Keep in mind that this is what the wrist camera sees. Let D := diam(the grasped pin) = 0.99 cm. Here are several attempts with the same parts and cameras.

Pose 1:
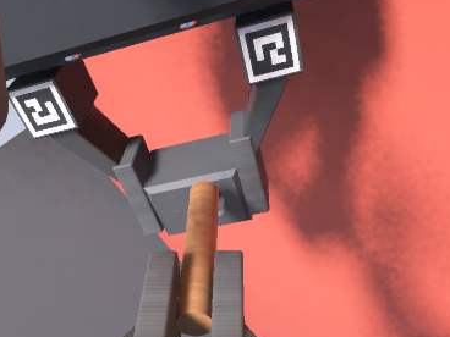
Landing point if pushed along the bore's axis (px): (205, 180)

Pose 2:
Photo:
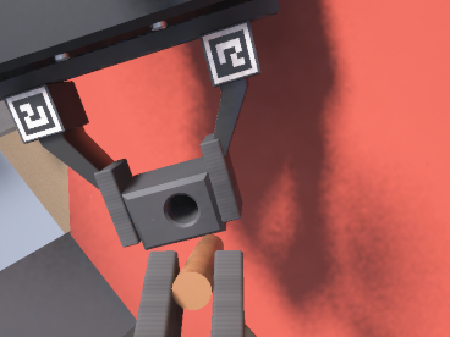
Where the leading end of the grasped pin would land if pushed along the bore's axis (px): (212, 229)

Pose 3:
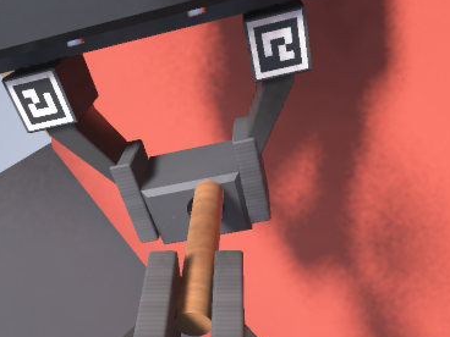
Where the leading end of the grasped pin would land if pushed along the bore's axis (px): (209, 191)

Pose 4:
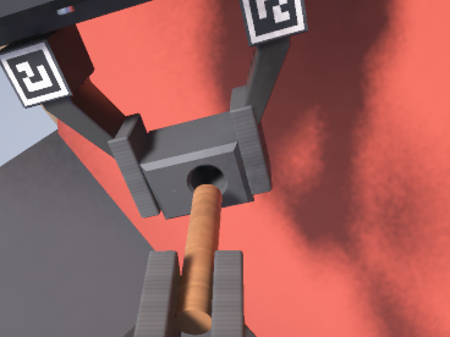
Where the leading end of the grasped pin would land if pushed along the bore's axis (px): (208, 186)

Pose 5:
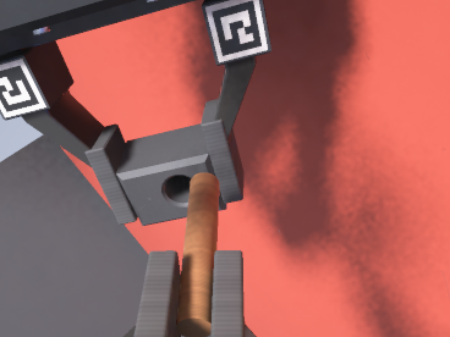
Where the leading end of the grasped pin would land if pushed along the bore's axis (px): (206, 167)

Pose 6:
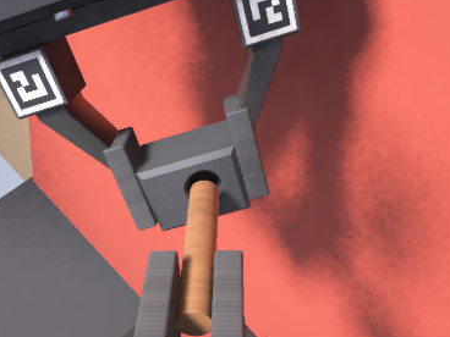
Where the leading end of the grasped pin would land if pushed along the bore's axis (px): (204, 187)
